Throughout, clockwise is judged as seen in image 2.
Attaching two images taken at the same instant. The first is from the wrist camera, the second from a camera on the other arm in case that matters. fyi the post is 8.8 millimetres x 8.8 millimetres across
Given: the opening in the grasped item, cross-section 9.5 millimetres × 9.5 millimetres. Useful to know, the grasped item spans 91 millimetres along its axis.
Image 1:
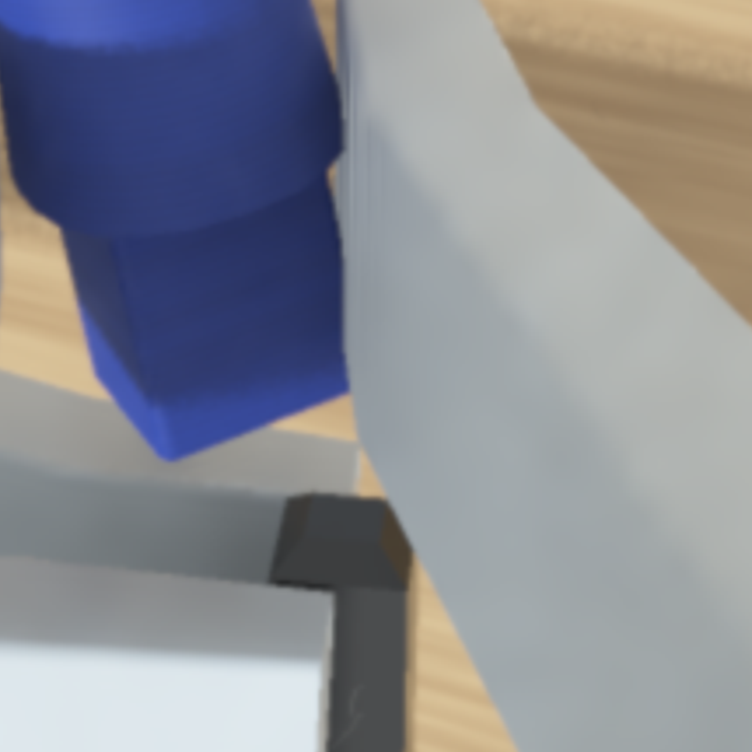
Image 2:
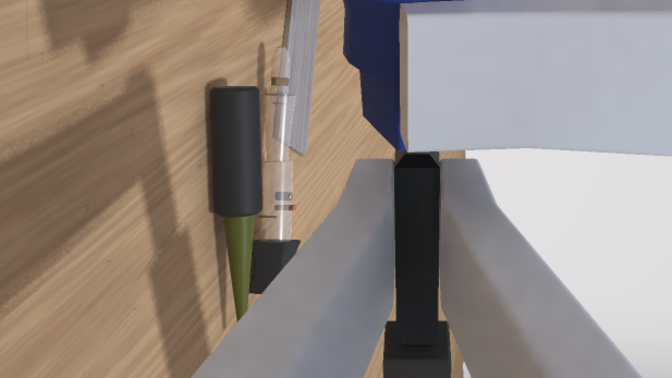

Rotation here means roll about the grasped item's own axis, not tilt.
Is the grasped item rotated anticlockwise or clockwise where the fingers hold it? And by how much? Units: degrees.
Anticlockwise, 20°
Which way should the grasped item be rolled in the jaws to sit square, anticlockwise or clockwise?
Clockwise
